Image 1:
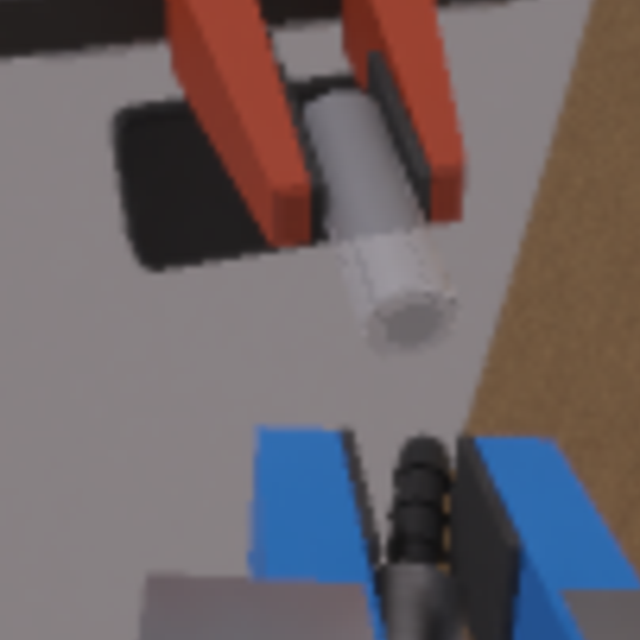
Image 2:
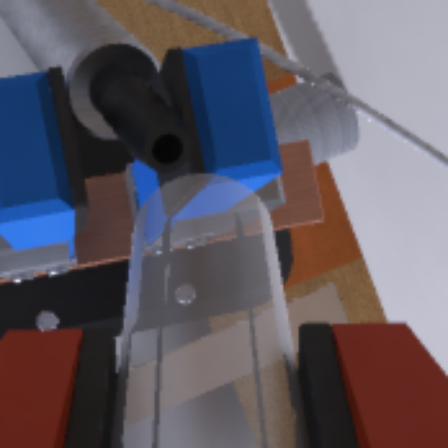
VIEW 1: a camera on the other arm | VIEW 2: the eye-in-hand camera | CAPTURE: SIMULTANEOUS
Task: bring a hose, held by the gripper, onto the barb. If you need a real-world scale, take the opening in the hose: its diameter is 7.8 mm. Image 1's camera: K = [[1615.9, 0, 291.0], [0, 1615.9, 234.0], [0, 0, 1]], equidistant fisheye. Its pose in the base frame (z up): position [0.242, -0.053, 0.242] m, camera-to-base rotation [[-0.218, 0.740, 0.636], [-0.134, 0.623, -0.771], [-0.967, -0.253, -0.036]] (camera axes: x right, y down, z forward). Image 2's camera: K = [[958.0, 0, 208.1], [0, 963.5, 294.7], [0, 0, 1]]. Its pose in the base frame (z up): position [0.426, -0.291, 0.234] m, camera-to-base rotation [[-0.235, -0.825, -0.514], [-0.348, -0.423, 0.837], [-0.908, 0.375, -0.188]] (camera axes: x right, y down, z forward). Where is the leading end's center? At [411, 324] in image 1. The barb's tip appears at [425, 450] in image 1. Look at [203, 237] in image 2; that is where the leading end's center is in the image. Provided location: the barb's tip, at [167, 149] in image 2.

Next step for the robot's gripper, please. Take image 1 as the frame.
Swing the hose's back end 19° right, pivoting on its leading end. Shift the hose 3.4 mm right. Then slide it straight on.

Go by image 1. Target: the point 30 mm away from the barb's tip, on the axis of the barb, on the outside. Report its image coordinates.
[441, 283]

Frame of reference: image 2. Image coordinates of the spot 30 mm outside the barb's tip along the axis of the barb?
[273, 269]

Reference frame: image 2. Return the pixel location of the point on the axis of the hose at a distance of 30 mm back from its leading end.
[209, 439]

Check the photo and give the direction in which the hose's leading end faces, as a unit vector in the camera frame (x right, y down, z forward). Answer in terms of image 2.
[-0.02, -0.51, 0.86]

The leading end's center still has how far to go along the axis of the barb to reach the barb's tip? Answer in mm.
21.1 mm

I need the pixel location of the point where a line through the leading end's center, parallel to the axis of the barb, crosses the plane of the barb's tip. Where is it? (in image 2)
[139, 157]

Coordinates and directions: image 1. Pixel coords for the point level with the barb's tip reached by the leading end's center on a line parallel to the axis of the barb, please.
[398, 445]
